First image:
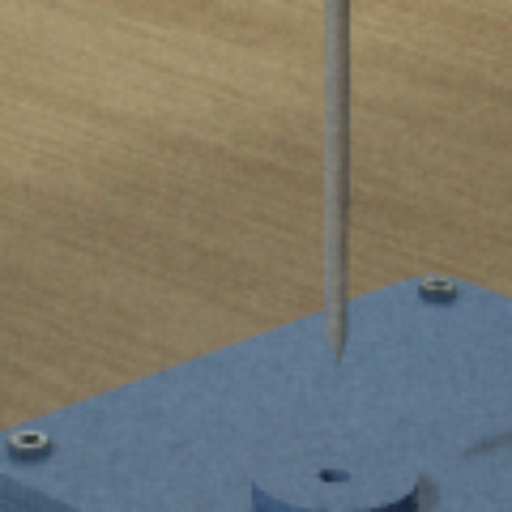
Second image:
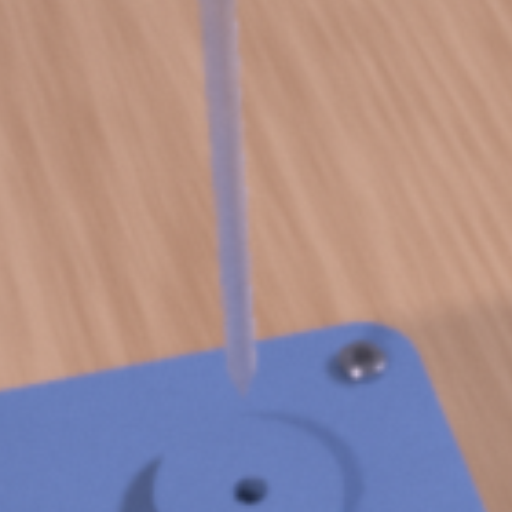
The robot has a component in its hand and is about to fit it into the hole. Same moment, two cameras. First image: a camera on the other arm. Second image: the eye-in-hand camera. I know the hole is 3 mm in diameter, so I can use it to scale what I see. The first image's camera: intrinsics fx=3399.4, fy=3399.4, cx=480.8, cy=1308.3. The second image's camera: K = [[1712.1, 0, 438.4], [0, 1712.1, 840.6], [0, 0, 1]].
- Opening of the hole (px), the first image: (335, 475)
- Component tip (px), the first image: (336, 366)
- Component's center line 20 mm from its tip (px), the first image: (336, 156)
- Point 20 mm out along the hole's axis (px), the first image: (338, 276)
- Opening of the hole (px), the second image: (249, 489)
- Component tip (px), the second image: (243, 396)
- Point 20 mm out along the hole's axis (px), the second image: (238, 311)
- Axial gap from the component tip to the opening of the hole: 11.1 mm
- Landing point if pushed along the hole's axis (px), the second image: (249, 489)
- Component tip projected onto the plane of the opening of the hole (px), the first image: (334, 475)
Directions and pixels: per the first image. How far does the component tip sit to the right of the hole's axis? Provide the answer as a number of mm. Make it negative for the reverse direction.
0.0
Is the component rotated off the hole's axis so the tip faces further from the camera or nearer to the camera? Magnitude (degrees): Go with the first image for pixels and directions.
2° nearer
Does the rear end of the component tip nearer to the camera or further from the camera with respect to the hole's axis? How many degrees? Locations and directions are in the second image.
2° nearer
